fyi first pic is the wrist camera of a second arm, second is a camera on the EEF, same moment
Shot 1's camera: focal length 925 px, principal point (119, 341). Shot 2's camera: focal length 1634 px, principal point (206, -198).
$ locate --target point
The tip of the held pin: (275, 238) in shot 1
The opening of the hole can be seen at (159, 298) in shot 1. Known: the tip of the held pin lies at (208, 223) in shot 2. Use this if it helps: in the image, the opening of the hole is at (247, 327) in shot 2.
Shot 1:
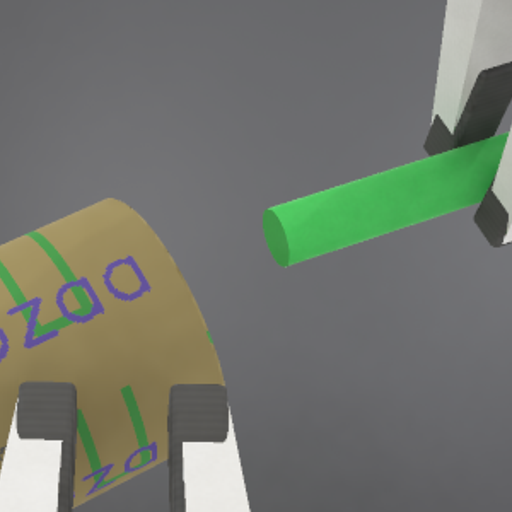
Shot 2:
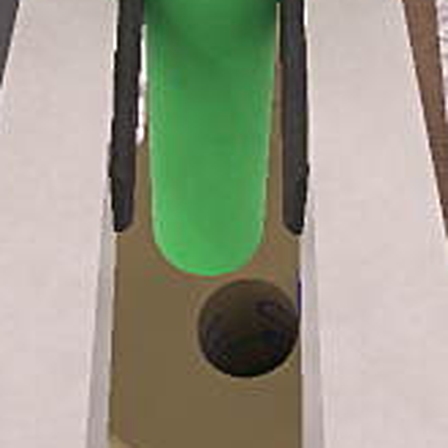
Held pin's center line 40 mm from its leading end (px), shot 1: (476, 172)
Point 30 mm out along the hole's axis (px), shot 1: (307, 228)
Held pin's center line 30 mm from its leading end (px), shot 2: (210, 55)
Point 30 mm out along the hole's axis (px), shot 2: (209, 192)
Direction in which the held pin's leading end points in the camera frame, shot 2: [-0.01, 0.65, 0.76]
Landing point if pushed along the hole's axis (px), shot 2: (238, 327)
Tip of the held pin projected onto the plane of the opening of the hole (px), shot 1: (156, 294)
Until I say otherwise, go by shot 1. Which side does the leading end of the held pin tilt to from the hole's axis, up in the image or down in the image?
Up
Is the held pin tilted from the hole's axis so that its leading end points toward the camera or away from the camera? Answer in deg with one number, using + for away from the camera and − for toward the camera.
4
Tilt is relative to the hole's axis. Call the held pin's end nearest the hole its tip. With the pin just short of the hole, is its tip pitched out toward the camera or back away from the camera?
Back away from the camera
